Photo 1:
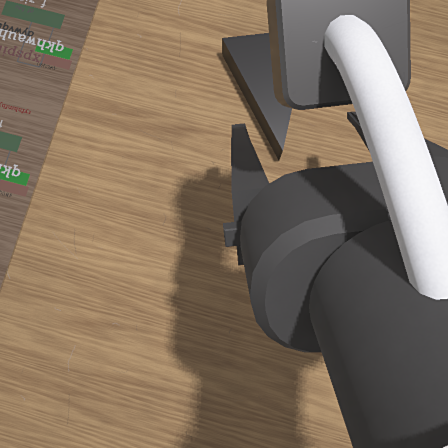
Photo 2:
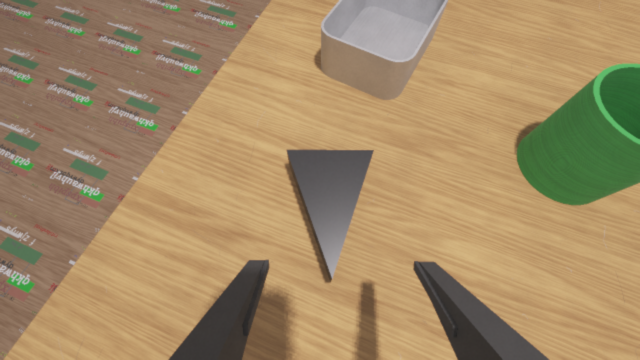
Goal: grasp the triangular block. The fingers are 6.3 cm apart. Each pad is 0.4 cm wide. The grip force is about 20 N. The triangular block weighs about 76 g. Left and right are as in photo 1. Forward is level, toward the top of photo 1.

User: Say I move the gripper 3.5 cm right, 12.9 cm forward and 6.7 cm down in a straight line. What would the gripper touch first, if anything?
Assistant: Nothing
